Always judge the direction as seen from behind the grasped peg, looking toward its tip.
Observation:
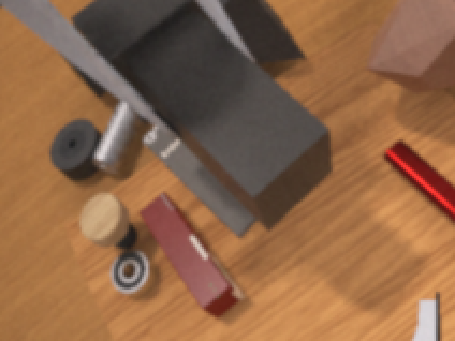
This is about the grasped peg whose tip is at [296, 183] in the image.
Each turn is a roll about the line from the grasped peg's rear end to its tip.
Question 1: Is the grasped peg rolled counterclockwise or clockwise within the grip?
Counterclockwise
